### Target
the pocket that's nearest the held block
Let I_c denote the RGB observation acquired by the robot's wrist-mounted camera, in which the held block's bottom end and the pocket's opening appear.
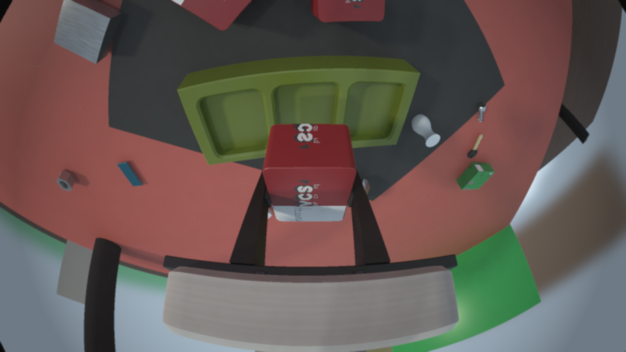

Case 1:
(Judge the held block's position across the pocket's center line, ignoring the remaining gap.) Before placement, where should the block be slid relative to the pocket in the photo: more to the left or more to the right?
It should be slid more to the right.

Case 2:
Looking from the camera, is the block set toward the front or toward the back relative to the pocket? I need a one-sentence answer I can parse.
It is set toward the front.

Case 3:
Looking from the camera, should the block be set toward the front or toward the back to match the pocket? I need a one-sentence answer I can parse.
It should be set toward the back.

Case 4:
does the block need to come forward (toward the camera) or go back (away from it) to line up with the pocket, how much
back, 6 mm

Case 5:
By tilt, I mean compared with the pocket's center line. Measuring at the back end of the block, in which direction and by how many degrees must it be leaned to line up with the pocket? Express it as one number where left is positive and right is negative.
-10°

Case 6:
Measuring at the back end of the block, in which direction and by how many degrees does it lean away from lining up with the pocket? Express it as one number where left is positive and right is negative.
+10°

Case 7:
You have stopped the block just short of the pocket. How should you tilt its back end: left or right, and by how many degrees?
Right, 10°
